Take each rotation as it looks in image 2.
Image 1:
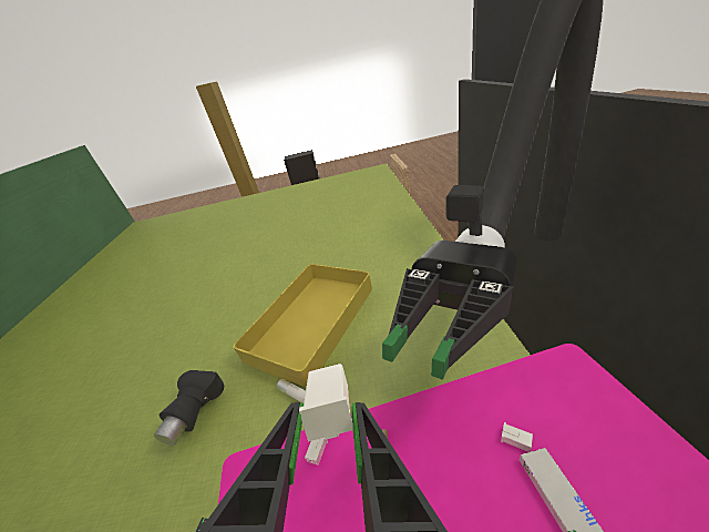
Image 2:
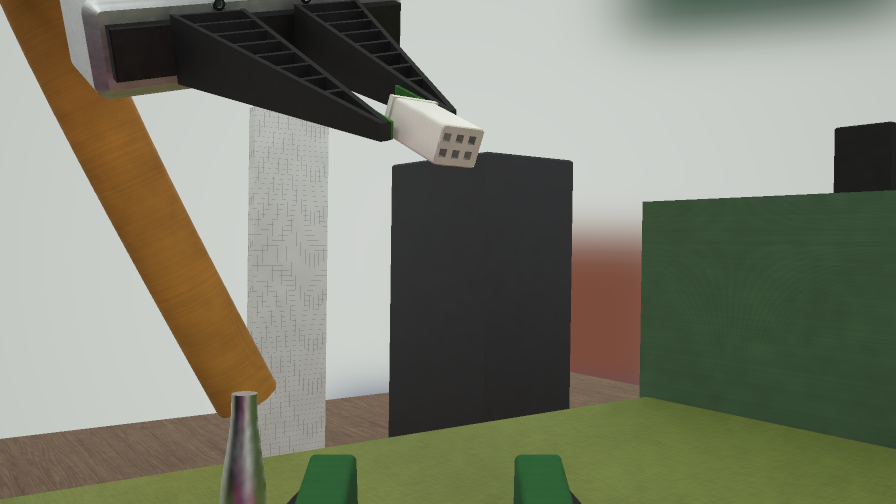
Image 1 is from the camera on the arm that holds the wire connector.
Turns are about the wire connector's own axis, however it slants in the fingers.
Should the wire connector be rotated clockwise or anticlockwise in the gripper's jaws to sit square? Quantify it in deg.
15.6° anticlockwise

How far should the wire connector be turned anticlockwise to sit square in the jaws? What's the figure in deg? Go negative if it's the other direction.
15.6
